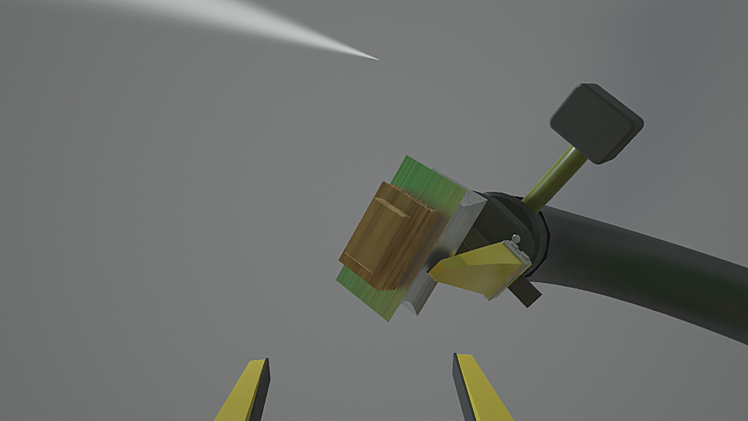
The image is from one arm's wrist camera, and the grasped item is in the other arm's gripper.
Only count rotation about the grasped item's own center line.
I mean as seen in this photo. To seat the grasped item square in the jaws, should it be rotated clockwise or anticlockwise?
Clockwise
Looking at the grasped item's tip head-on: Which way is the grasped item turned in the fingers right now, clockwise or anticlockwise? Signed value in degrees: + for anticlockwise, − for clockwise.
14
